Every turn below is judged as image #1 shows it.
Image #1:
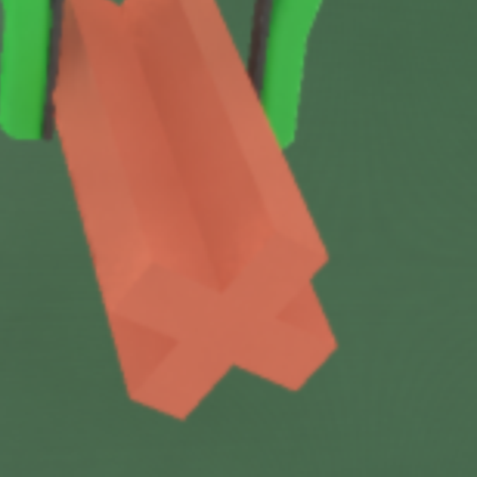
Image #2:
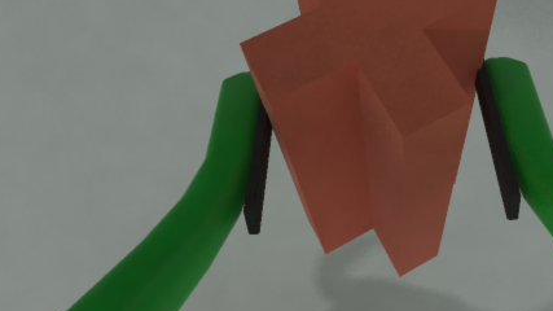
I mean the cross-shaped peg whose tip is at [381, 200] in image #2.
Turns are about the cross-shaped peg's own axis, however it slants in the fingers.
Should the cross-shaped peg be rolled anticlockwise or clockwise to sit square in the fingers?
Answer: anticlockwise

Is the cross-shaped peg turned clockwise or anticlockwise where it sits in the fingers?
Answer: clockwise

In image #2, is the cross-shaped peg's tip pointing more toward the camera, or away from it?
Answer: away
